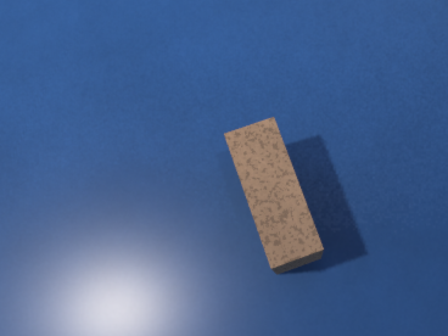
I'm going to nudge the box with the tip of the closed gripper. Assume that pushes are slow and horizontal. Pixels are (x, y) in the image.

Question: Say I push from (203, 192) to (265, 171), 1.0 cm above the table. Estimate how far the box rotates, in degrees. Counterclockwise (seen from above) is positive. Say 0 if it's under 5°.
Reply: -28
